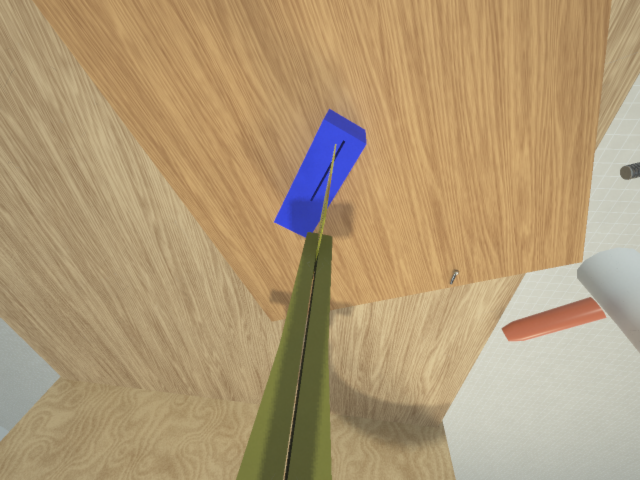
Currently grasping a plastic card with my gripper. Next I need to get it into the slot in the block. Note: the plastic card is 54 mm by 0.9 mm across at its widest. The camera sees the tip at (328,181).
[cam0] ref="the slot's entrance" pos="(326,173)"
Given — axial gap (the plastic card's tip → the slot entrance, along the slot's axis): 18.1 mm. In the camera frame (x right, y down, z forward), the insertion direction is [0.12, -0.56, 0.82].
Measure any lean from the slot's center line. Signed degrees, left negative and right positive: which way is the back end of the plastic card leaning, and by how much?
+2°
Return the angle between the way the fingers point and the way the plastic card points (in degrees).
12
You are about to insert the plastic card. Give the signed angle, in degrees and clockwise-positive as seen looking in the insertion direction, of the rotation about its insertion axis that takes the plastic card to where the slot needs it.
+17°
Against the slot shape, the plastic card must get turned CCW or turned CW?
CW
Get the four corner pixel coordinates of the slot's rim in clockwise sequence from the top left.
(342,140), (345,142), (312,201), (310,200)
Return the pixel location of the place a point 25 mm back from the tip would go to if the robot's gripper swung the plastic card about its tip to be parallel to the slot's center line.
(324,196)
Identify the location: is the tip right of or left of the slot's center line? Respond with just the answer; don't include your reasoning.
right
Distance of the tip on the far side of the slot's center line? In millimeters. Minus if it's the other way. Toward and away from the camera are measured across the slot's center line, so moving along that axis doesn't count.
-1.7
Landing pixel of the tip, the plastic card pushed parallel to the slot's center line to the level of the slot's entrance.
(330,172)
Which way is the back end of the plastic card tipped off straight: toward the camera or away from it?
The back end is tipped away from the camera.
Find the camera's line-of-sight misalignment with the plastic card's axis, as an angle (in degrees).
26
